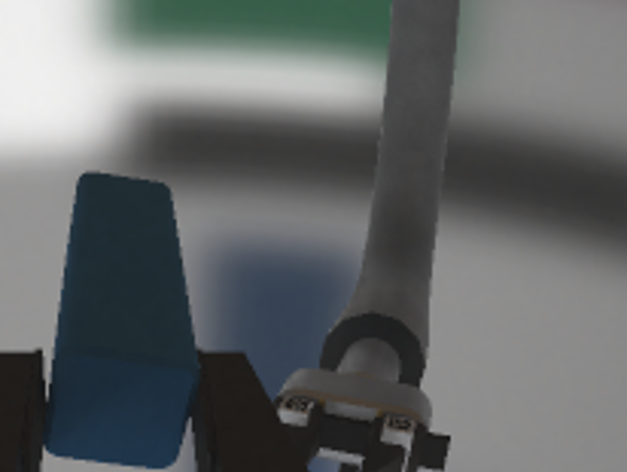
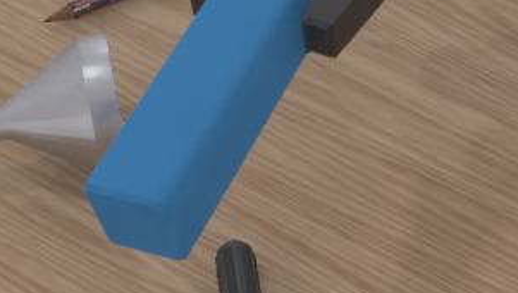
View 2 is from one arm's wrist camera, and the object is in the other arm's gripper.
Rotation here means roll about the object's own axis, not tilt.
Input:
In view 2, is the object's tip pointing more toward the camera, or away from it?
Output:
Toward
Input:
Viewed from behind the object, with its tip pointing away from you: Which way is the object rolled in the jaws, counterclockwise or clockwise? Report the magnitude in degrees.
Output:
Clockwise, 9 deg
